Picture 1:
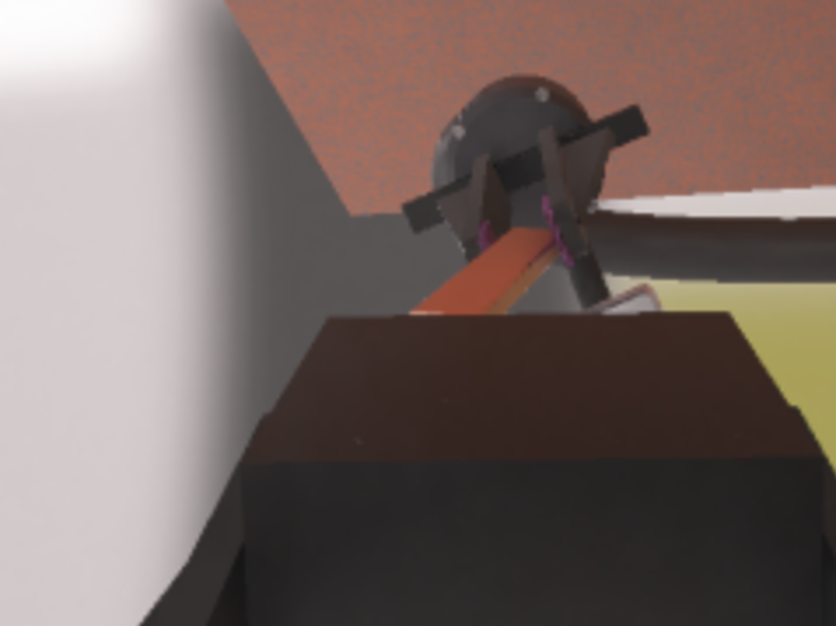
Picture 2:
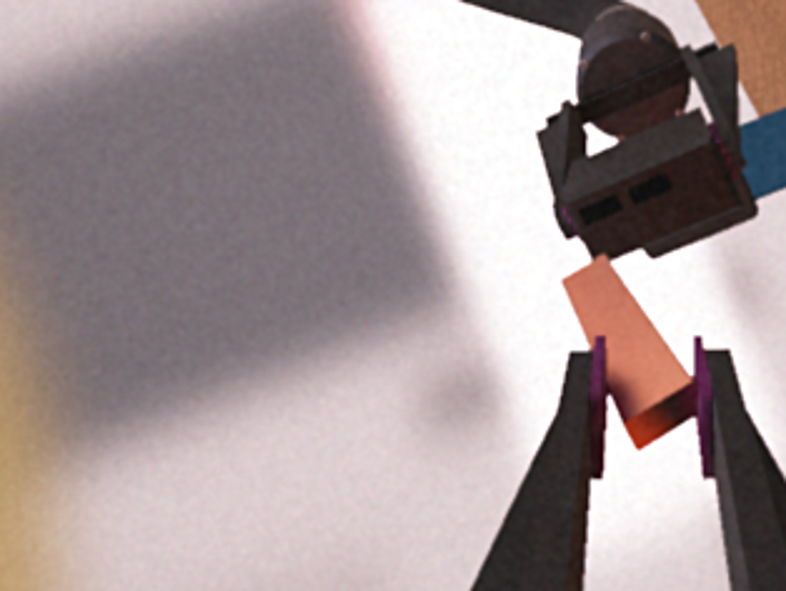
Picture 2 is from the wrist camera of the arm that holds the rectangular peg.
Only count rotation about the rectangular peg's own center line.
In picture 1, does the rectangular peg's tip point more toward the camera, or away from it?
Toward
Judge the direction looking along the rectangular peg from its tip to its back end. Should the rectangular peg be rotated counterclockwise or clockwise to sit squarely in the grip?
Counterclockwise
